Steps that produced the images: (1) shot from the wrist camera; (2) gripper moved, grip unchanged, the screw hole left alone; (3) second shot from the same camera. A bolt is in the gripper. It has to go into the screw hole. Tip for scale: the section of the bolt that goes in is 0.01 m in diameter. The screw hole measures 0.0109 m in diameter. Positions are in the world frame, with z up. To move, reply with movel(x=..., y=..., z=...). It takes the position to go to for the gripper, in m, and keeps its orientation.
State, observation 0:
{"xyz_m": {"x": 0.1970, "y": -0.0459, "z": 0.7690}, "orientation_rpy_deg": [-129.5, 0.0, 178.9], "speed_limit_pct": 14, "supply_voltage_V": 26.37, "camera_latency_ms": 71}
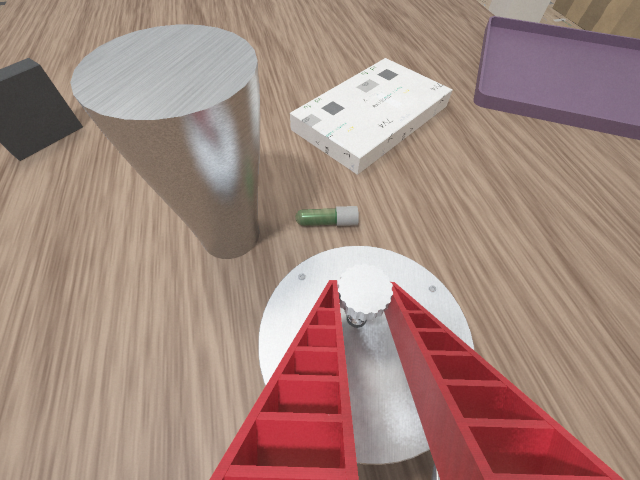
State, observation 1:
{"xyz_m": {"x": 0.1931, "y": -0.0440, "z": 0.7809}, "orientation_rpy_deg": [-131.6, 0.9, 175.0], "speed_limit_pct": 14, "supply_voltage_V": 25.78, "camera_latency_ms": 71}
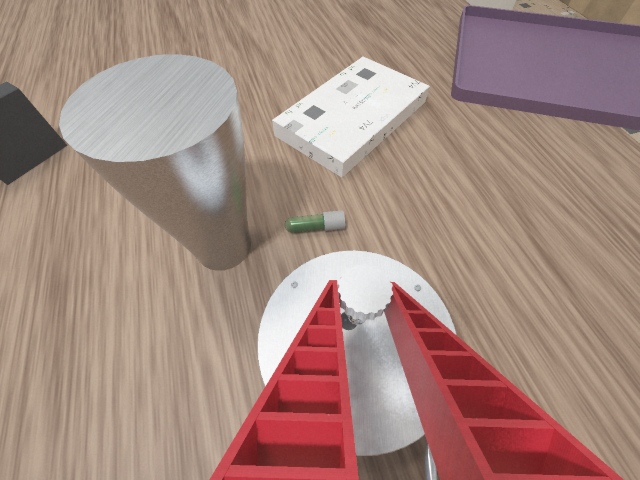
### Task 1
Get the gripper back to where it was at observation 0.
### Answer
movel(x=0.1970, y=-0.0459, z=0.7690)
